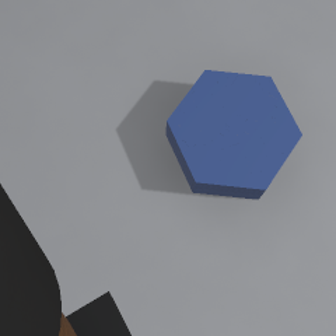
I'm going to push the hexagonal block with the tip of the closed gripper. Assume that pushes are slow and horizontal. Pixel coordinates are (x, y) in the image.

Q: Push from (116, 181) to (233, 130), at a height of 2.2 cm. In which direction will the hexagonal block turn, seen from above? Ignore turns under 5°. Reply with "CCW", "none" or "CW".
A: none
